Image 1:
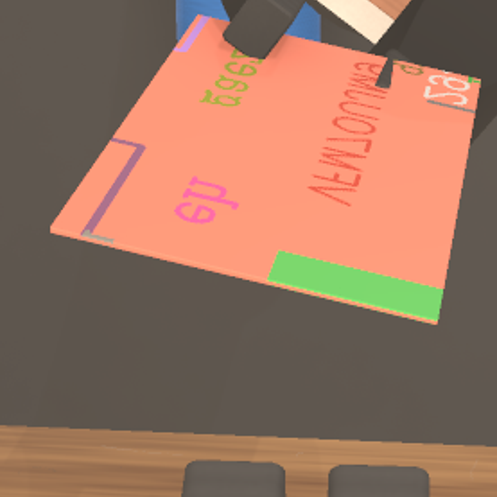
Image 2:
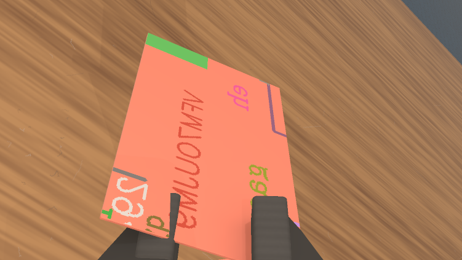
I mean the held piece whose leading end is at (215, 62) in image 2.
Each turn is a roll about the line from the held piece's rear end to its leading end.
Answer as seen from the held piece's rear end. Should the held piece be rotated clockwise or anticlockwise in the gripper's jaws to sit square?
Anticlockwise
